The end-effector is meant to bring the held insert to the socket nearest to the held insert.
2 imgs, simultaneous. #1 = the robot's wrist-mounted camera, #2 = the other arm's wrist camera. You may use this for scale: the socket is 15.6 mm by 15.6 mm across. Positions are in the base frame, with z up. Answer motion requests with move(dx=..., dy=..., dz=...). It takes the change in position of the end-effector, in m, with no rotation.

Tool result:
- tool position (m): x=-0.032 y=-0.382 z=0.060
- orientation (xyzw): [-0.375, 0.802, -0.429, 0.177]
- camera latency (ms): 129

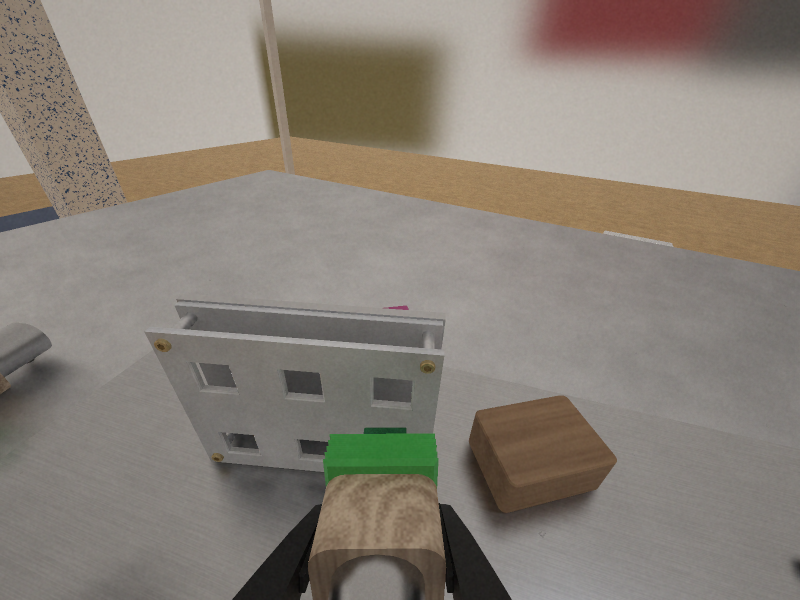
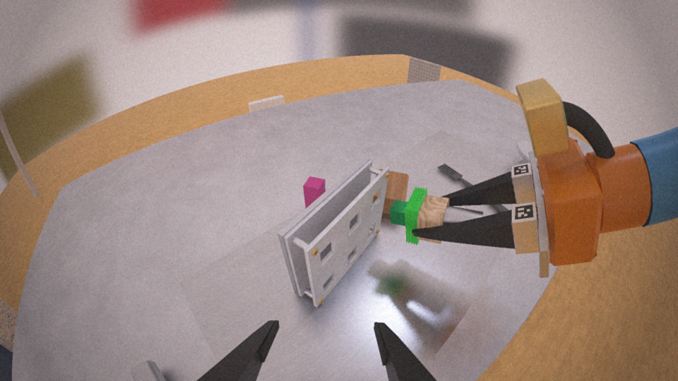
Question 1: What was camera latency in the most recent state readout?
129 ms

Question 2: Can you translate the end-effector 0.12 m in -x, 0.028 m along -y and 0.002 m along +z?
move(dx=-0.120, dy=-0.028, dz=0.002)
